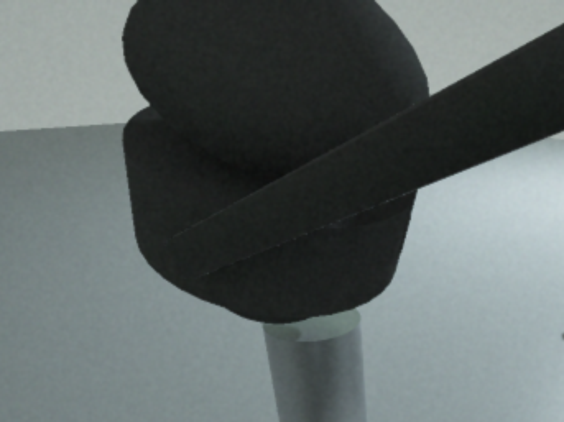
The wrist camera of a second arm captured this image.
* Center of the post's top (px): (312, 319)
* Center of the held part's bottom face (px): (270, 286)
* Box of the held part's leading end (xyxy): [208, 253, 329, 324]
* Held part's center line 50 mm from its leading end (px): (287, 60)
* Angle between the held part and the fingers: 50°
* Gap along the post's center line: 9 mm
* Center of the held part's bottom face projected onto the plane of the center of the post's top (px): (275, 318)
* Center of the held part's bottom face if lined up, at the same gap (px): (308, 287)
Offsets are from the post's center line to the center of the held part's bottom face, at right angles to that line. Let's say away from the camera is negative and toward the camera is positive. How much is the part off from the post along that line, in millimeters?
-4 mm
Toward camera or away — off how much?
4 mm away from the camera.
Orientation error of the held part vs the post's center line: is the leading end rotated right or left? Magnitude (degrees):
Left, 11°
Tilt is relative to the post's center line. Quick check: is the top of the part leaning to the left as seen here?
No.
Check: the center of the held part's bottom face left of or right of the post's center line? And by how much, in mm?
Left, 9 mm
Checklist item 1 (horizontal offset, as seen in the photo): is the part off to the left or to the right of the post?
Left
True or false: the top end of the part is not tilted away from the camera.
True
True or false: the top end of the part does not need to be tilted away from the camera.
False
